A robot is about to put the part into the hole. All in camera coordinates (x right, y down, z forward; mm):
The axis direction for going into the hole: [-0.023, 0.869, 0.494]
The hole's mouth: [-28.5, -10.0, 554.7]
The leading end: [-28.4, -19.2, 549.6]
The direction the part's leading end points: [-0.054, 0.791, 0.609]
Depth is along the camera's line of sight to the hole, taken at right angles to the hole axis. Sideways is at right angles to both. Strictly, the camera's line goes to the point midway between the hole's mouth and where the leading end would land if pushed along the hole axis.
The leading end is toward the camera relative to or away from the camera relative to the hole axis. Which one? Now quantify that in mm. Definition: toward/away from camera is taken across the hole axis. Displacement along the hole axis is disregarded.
0 mm
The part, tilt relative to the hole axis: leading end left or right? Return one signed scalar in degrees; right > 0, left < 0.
-1
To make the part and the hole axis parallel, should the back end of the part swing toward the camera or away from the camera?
away
